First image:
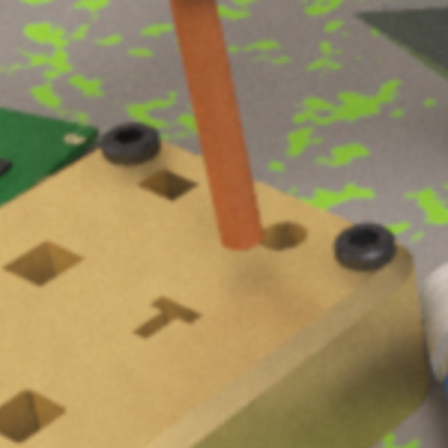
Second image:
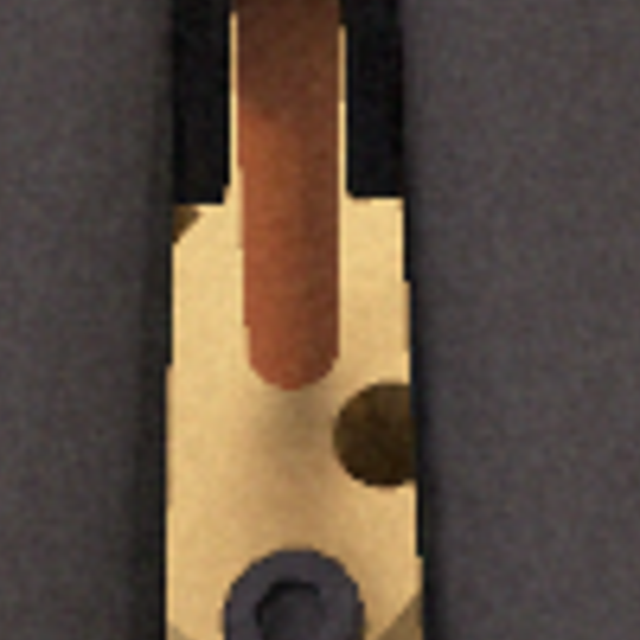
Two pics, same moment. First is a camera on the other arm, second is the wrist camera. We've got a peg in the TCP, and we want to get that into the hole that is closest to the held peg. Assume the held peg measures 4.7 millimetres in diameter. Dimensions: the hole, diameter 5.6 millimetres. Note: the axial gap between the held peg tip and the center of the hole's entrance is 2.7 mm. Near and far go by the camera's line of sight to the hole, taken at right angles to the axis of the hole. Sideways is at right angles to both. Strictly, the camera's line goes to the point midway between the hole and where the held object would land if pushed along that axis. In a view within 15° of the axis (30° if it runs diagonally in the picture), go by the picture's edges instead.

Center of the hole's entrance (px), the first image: (282, 235)
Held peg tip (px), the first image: (243, 242)
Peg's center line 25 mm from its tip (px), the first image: (200, 34)
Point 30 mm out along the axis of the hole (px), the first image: (243, 5)
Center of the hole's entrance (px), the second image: (388, 434)
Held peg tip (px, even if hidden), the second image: (293, 348)
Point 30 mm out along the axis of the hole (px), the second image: (302, 183)
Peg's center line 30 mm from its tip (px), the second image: (287, 58)
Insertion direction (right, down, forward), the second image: [0.09, 0.58, 0.81]
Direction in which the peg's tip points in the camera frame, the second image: [-0.04, 0.62, 0.78]
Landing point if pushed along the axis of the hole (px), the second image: (300, 368)
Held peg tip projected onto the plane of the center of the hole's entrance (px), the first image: (247, 261)
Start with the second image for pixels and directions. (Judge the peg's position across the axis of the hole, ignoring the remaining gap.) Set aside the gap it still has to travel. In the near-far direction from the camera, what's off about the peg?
It's too far from the camera.
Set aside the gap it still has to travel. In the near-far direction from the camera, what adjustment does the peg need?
Move it nearer the camera.
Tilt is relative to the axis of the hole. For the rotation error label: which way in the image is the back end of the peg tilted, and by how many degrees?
Right, 8°
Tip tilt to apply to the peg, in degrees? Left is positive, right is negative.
-8°
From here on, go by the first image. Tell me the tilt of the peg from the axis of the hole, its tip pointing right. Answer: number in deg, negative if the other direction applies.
1
